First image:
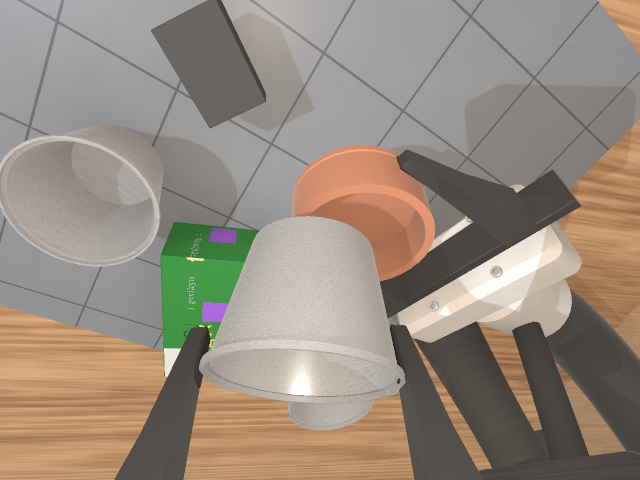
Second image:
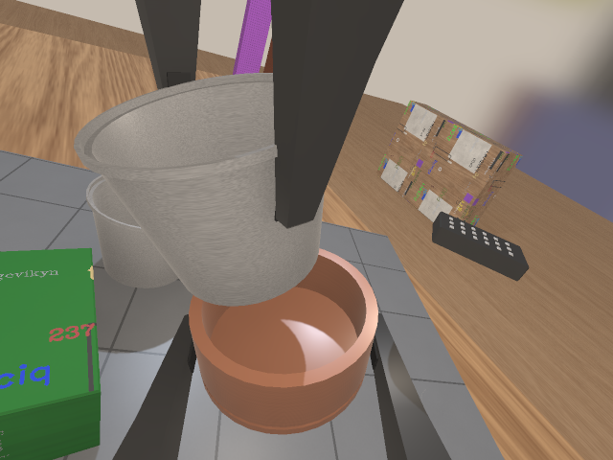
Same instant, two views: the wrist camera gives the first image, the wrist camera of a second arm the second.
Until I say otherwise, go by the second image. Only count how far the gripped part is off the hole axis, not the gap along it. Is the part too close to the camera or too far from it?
Too far

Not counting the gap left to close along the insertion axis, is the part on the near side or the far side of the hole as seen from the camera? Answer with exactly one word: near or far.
far

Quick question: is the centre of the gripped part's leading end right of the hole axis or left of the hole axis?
left

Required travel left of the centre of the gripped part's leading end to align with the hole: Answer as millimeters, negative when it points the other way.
-10

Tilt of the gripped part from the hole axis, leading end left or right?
right

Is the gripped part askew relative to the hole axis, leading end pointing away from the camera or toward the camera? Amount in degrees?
away, 2 degrees

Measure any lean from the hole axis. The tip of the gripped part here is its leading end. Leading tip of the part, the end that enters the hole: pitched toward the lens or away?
Away
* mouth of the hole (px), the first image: (361, 241)
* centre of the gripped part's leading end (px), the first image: (312, 253)
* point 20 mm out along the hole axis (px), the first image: (366, 285)
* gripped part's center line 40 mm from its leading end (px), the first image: (303, 367)
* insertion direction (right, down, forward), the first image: [0.00, -0.73, 0.68]
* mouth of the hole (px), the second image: (285, 299)
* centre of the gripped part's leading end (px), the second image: (250, 251)
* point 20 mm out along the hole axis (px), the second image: (285, 244)
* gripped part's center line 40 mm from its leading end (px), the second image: (216, 125)
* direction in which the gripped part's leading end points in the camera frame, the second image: [0.10, 0.78, 0.62]
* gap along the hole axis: 6 mm
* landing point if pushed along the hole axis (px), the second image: (251, 266)
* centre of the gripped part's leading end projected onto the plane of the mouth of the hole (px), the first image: (312, 241)
